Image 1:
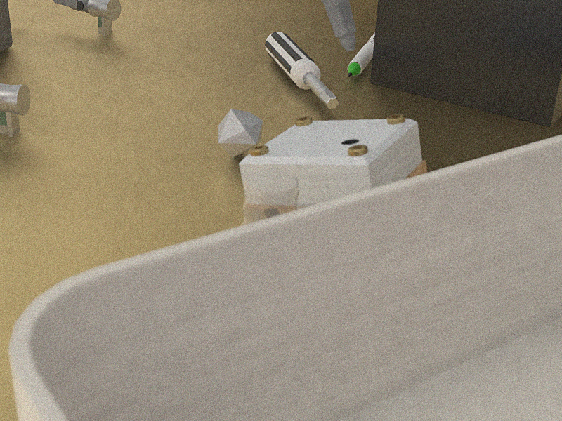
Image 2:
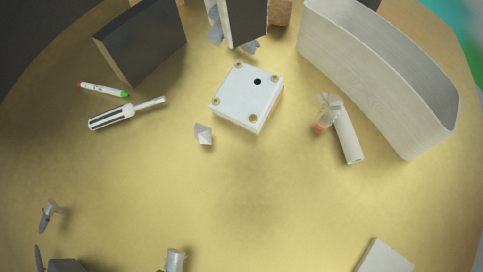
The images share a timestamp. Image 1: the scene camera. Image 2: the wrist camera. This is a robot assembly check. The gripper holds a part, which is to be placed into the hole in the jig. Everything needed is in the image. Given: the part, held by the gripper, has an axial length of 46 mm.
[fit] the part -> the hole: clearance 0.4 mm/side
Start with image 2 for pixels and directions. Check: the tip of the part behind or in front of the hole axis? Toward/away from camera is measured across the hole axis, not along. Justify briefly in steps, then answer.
Image 2: tip at [253, 53], hole at [257, 81]
Image 1: tip at [351, 50], hole at [350, 142]
Let g be the gap along the axis, d the offset away from image 2's camera, and s the offset to the right in image 2
s ≈ 0.2 mm
In image 2 it looks 19.2 mm out along the axis: 0.51 g + 0.86 d = 19.2
In image 1 it looks 28.9 mm out along the axis: 0.96 g + 0.04 d - 0.29 s = 28.9
Solving: g = 30.0 mm, d = 4.5 mm
=> Behind
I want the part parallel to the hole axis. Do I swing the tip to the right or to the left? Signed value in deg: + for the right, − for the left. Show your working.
Tip at [253, 53]
10 mm back along its center line: [247, 46]
If it were straight, that would be at [251, 43]
The difference has a component of 4.0 px to the left
At about 1.63 px/mm, that's 4.0 / 1.63 = 2.5 mm
Its back end leans asin(2.5 / 10) = 14° that way, so its tip points to the right
=> -14
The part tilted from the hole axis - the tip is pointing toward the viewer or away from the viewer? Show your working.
Tip at [253, 53]
10 mm back along its center line: [247, 46]
If it were straight, that would be at [251, 43]
The difference has a component of 1.4 px toward the viewer
At about 1.17 px/mm, that's 1.4 / 1.17 = 1.2 mm
Its back end leans asin(1.2 / 10) = 7° that way, so its tip points away from the viewer
=> Away
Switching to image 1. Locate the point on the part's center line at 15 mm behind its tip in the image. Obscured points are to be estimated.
[337, 4]
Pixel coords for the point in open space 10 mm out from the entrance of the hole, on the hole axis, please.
[345, 113]
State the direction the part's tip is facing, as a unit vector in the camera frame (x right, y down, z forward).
[0.30, 0.95, 0.12]
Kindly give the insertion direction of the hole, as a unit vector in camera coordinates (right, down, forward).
[0.17, 0.92, 0.35]
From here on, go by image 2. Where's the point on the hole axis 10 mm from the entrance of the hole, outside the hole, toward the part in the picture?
[256, 74]
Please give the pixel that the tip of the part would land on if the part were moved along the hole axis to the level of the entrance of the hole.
[257, 76]
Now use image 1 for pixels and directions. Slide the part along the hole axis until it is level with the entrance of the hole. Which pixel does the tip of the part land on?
[363, 139]
